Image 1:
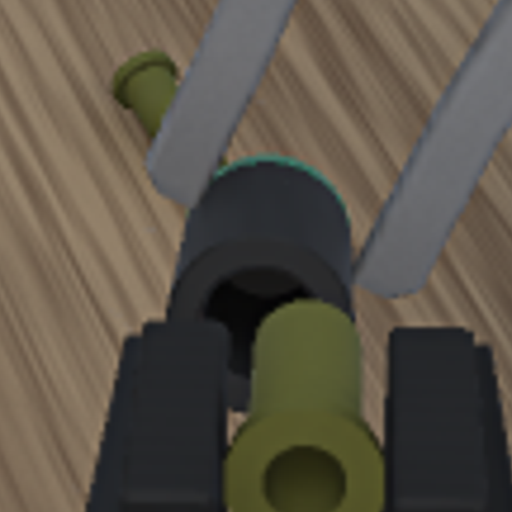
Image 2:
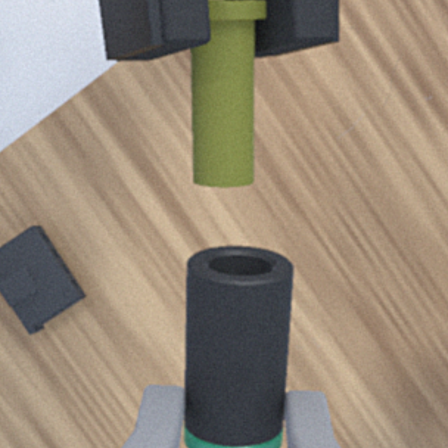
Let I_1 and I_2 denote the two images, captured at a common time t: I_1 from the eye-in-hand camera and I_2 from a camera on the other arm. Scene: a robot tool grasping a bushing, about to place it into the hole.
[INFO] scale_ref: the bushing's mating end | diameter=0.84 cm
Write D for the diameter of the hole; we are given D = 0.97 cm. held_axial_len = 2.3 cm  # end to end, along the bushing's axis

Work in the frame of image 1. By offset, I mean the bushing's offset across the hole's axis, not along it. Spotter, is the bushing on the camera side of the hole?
Yes
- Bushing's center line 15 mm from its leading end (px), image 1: (305, 433)
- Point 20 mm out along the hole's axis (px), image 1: (252, 404)
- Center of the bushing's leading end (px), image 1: (308, 350)
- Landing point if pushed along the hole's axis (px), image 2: (220, 270)
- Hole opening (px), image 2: (240, 262)
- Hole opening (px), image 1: (259, 326)
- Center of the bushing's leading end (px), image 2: (223, 181)
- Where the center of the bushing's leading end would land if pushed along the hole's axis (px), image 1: (309, 303)

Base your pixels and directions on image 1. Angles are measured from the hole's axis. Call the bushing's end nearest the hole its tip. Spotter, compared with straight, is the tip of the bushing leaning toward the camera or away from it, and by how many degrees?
Toward the camera, 6°

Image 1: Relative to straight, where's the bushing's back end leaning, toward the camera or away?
It's leaning away from the camera.
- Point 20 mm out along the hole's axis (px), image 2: (246, 124)
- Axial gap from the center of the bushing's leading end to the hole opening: 12.9 mm

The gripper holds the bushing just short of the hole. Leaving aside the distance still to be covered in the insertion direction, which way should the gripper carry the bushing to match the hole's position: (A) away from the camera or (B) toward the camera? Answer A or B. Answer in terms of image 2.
A

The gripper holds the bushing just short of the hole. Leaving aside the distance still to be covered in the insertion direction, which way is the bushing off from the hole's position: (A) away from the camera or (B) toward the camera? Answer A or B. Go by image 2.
B
